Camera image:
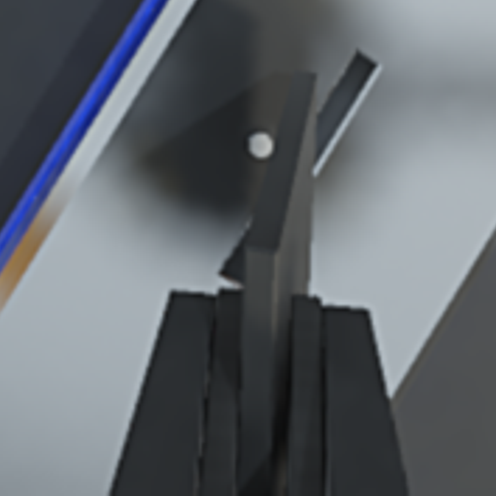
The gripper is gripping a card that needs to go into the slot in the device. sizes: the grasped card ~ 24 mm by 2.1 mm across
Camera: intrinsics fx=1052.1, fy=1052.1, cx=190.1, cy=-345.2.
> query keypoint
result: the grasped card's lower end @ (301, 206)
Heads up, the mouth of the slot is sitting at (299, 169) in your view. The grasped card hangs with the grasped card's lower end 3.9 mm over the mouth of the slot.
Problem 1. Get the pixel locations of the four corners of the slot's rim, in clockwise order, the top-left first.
(356, 51), (379, 66), (242, 287), (220, 273)

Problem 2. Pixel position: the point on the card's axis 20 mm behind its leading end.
(276, 336)

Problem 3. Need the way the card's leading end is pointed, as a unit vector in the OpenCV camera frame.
[0.19, 0.05, 0.98]

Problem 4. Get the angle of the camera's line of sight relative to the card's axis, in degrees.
25°

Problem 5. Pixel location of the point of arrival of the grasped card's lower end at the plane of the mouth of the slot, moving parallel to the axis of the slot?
(299, 186)

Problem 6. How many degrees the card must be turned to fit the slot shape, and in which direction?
30° clockwise

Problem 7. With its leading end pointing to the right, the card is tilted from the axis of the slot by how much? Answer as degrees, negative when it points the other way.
8

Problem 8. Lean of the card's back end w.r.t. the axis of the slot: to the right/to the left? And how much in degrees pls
left, 8°

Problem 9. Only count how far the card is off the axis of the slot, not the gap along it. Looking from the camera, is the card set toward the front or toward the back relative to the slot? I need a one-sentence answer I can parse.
It is set toward the back.

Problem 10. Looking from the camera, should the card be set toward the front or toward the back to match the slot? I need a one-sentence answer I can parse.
It should be set toward the front.
